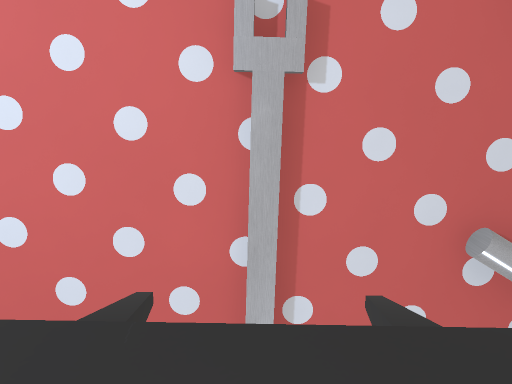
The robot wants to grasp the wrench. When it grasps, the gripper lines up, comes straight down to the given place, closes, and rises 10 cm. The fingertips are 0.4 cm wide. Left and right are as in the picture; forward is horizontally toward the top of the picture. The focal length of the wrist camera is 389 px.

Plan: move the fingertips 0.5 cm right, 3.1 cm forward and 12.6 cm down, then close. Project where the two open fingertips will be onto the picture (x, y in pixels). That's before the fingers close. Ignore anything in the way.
(217, 150) and (321, 151)

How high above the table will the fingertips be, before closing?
0.5 cm

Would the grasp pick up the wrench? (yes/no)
yes

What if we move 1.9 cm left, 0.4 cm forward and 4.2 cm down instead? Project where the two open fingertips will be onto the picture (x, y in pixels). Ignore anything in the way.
(134, 238) and (290, 241)

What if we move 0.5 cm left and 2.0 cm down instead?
(152, 270) and (334, 273)
